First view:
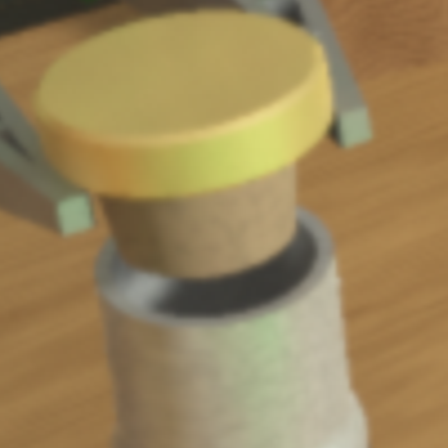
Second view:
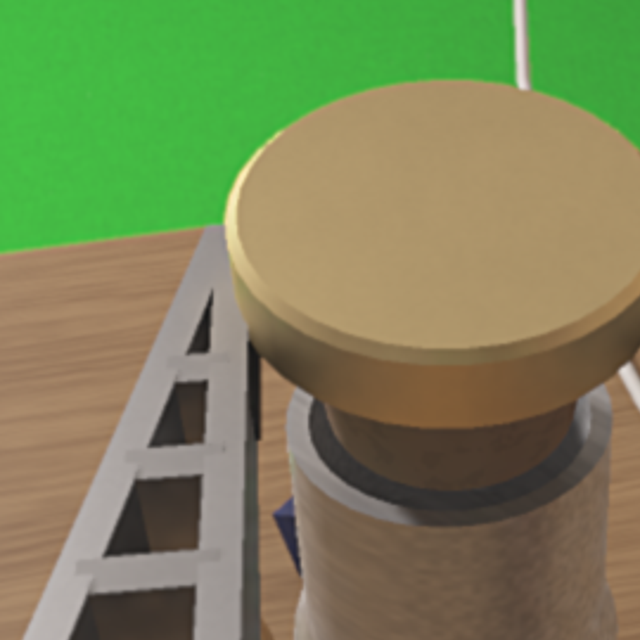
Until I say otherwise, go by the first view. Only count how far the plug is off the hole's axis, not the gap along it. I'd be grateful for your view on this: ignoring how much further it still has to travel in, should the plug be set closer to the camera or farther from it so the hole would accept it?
closer
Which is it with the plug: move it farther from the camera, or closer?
Move it closer to the camera, 1.3 mm.
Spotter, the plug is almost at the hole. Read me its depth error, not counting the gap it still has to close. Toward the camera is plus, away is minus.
-1.3 mm
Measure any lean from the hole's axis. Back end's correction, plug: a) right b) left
a
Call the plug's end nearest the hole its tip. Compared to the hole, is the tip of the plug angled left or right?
Right.
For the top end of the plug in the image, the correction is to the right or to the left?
right
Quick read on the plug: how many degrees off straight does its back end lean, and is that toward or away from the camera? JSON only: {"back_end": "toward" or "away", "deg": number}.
{"back_end": "away", "deg": 6}
